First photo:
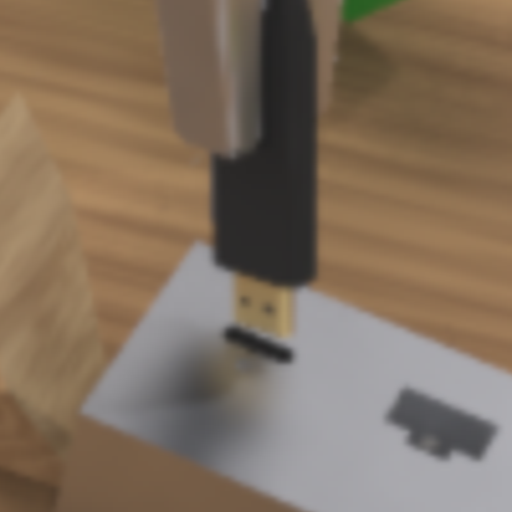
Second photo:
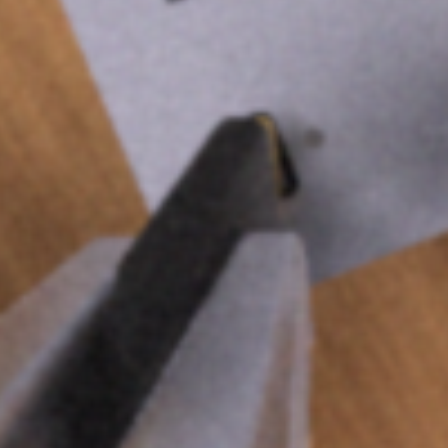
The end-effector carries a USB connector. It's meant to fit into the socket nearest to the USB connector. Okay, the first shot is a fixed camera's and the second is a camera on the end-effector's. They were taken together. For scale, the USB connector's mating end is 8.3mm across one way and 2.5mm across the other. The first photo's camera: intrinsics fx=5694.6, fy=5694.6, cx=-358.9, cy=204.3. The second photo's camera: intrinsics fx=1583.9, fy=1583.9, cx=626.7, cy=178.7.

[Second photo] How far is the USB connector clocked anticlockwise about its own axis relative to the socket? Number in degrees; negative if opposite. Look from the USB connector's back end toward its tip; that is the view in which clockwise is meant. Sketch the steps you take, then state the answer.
Across its tip, its midline runs from [252, 157] to [278, 156]
Matched to the socket, that would run from [253, 161] to [277, 152]
So it's rolled about 20° clockwise
So: -20
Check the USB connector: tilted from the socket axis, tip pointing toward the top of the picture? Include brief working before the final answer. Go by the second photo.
Tip at [265, 156]
30 mm back along its center line: [184, 293]
If it were straight, that would be at [214, 158]
The difference has a component of 135.9 px toward the bottom of the picture
At about 12.94 px/mm, that's 135.9 / 12.94 = 10.5 mm
Its back end leans asin(10.5 / 30) = 20° that way, so its tip points toward the top of the picture
So: yes
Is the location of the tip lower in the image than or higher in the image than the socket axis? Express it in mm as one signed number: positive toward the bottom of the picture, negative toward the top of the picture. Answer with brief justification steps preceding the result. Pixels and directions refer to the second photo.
Tip at [265, 156], socket at [271, 155]
Gap along the axis ≈ 2.5 mm
Pushed straight in, it lands at [268, 156]
Its miss has a component of 1.2 px toward the bottom of the picture
Scale that way ≈ 10.31 px/mm
Offset = 1.2 / 10.31 = 0.1 mm
So: +0.1
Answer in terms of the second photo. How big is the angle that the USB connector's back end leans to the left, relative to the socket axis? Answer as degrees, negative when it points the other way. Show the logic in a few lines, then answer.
Tip at [265, 156]
30 mm back along its center line: [184, 293]
If it were straight, that would be at [214, 158]
The difference has a component of 34.9 px to the left
At about 13.23 px/mm, that's 34.9 / 13.23 = 2.6 mm
Its back end leans asin(2.6 / 30) = 5° that way, so its tip points to the right
So: +5
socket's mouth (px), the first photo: [258, 345]
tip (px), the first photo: [263, 328]
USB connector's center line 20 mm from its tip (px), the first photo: [263, 168]
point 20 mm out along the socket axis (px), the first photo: [293, 216]
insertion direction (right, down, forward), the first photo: [-0.13, 0.75, 0.65]
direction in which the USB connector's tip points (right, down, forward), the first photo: [0.04, 0.92, 0.38]
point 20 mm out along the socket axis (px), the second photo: [241, 156]
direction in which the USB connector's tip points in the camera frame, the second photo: [0.00, -0.37, 0.93]
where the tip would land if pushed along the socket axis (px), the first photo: [259, 343]
